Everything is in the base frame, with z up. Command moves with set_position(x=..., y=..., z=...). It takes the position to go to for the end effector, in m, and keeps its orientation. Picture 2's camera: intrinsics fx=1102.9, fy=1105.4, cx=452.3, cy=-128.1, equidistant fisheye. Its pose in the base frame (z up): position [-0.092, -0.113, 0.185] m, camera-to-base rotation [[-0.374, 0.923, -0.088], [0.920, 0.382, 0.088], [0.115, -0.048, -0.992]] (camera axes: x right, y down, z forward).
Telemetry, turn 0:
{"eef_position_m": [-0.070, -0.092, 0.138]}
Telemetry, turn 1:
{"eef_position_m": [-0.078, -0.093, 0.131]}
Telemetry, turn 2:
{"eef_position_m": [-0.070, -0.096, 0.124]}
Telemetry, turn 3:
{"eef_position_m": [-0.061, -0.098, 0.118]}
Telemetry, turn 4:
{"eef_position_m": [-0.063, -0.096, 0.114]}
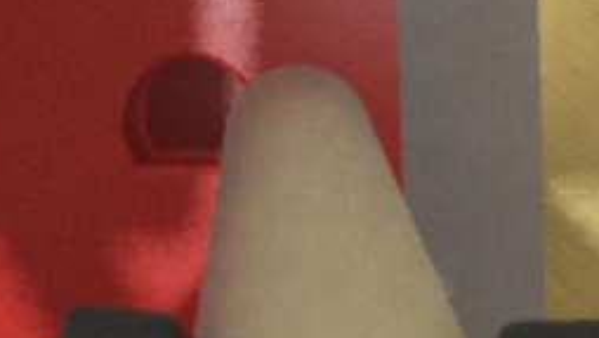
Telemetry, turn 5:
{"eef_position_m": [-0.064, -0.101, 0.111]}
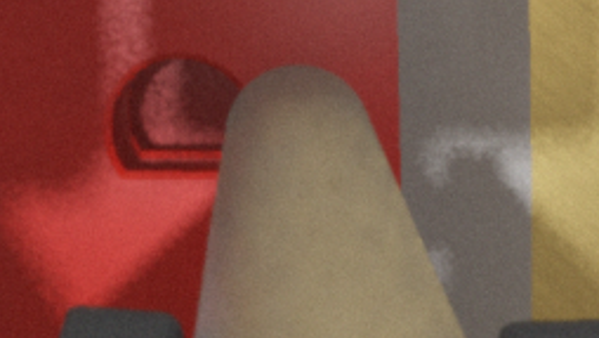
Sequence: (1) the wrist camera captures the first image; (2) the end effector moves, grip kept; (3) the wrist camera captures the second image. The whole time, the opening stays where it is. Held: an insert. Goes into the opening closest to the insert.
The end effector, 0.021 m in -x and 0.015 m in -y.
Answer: set_position(x=-0.085, y=-0.116, z=0.111)
